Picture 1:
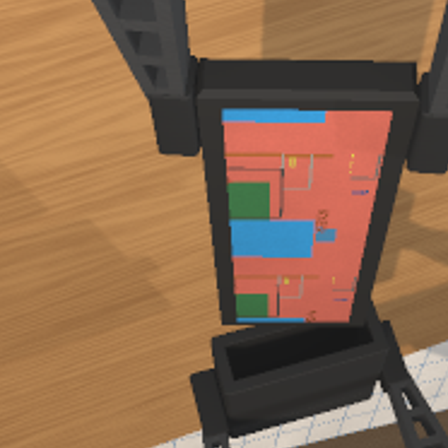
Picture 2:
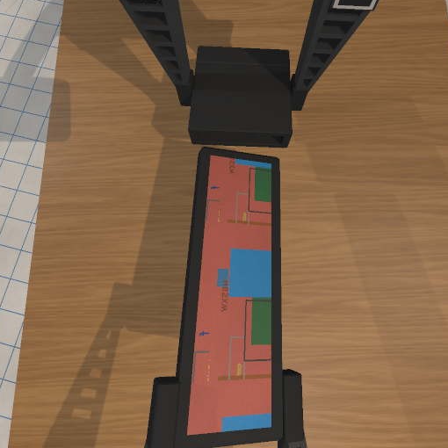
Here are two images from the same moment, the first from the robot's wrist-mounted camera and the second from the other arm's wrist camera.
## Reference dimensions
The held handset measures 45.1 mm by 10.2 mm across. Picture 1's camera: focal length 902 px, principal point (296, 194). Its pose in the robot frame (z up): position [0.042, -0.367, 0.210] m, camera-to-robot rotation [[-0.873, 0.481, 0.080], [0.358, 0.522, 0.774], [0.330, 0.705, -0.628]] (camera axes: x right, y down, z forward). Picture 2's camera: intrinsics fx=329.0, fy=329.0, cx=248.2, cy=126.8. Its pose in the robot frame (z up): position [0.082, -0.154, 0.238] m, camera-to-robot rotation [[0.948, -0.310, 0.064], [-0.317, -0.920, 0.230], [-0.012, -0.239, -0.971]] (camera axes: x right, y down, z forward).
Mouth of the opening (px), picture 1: (299, 343)
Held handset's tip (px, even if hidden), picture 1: (292, 312)
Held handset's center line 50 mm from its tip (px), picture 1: (297, 241)
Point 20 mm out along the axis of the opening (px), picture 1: (302, 320)
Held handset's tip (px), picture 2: (239, 154)
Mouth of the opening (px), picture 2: (240, 139)
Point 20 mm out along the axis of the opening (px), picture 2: (238, 174)
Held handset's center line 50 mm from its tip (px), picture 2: (235, 247)
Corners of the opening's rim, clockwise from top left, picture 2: (196, 133), (283, 136), (281, 145), (198, 141)
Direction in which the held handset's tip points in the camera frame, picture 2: [0.03, -0.90, 0.43]
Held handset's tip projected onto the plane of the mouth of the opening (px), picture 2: (239, 145)
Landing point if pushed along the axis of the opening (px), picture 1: (292, 318)
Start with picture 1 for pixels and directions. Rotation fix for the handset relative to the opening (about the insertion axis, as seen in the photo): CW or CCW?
CCW
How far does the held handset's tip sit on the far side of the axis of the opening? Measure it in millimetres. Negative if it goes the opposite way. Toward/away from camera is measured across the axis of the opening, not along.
8.2
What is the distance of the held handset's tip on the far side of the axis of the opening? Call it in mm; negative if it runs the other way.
8.2
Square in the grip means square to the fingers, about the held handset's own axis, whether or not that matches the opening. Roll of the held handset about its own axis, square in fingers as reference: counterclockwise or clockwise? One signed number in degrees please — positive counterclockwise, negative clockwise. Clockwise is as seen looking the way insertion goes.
4
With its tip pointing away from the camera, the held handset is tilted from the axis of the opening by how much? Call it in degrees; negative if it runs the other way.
-1
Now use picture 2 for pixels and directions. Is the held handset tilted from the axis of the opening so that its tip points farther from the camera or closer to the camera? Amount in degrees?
Closer, 1°
